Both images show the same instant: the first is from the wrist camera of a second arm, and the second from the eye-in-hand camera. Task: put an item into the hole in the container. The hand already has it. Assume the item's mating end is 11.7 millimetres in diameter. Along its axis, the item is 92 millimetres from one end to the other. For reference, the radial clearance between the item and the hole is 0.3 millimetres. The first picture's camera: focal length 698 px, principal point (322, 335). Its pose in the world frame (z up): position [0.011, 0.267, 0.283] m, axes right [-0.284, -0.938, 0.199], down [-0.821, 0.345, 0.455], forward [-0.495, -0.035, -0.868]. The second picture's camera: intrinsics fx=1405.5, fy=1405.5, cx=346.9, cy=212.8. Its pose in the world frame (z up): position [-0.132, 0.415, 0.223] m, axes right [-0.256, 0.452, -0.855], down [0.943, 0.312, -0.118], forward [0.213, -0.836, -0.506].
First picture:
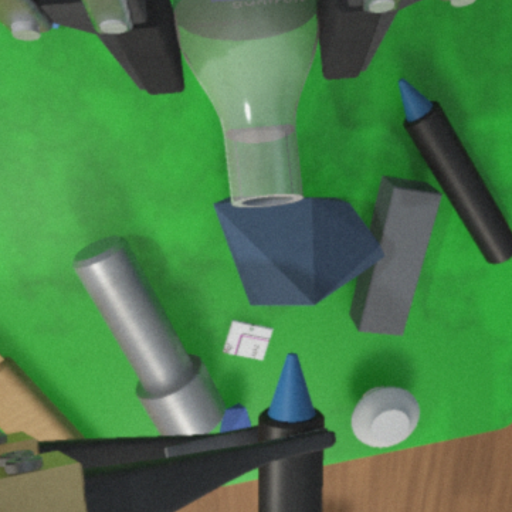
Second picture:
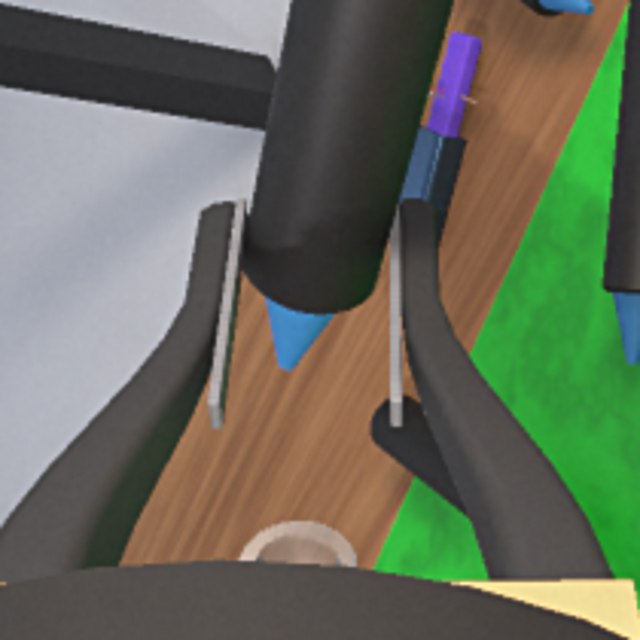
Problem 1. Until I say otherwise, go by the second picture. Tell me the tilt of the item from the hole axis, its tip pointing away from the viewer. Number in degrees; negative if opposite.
1.8

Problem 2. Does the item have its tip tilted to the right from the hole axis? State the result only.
No

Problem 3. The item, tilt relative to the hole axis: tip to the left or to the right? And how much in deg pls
13.3 deg left

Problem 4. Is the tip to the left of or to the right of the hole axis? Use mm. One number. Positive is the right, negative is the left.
1.2

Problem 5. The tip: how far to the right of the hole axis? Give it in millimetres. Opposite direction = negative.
1.2

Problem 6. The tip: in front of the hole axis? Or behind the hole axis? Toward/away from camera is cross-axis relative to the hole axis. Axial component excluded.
Behind

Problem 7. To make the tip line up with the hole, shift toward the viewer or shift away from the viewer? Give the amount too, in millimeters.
2.6 mm toward

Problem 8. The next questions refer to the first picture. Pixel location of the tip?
(292, 354)

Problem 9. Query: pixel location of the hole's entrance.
(267, 201)

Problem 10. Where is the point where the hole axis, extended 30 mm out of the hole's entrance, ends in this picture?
(281, 327)

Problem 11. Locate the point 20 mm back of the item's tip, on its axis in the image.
(291, 431)

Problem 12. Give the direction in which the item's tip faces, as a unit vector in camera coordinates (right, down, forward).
[0.02, -0.97, -0.24]

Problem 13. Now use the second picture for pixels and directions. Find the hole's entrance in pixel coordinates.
(297, 567)

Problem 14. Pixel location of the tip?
(286, 363)

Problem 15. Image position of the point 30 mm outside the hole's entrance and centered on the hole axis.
(282, 416)

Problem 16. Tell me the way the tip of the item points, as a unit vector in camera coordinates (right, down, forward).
[-0.19, 0.78, 0.60]

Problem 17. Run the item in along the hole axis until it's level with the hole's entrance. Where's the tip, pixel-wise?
(304, 552)

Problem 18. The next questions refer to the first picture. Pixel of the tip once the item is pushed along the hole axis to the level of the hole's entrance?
(275, 201)

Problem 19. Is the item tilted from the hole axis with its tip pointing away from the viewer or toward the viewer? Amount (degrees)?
11.7 deg toward

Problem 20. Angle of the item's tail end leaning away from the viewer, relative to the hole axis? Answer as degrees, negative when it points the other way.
11.7

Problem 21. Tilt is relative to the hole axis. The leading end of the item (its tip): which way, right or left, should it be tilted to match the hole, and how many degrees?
Left, 6.7°
